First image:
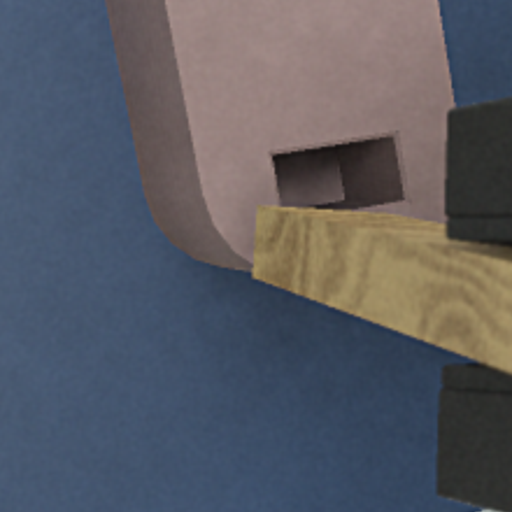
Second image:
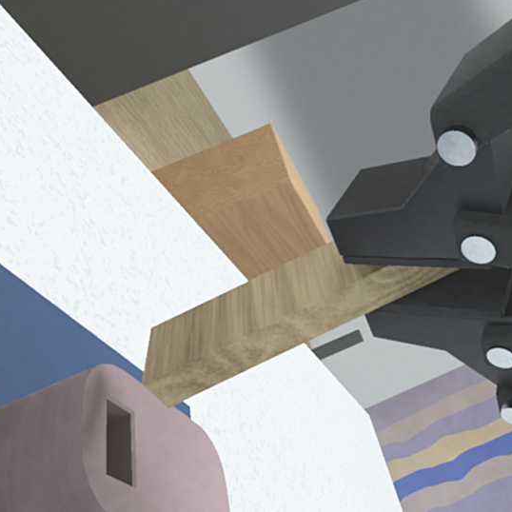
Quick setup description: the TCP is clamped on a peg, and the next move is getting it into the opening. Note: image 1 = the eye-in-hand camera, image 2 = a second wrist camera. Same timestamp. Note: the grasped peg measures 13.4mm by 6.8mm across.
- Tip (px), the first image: (322, 244)
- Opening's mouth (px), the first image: (341, 178)
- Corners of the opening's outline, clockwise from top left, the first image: (272, 154), (395, 135), (406, 200), (285, 222)
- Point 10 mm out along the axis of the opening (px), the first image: (377, 176)
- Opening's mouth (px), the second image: (121, 440)
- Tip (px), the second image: (159, 366)
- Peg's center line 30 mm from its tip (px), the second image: (320, 289)
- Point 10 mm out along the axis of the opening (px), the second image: (177, 415)
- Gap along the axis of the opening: 10.4 mm
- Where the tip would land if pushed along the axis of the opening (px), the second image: (100, 391)
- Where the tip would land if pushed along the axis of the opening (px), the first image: (288, 241)

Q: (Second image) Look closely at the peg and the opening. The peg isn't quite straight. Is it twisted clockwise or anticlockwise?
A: clockwise

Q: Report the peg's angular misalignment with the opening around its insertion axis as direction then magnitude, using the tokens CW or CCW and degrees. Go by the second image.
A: CW 13

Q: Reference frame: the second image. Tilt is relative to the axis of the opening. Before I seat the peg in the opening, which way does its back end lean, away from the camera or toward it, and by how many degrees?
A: Toward the camera, by 3 degrees.

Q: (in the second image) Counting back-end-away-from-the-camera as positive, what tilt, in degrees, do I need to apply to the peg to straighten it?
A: 3 degrees

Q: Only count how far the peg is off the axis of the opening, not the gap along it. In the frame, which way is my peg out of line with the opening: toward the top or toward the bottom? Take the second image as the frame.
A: top

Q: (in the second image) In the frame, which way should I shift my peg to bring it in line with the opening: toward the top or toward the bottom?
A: bottom

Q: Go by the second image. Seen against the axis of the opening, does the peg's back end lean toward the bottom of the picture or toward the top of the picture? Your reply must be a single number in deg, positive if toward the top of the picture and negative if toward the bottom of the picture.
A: +2

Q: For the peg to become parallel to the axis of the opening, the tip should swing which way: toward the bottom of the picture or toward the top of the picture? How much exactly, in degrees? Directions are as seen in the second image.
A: Up, 2°
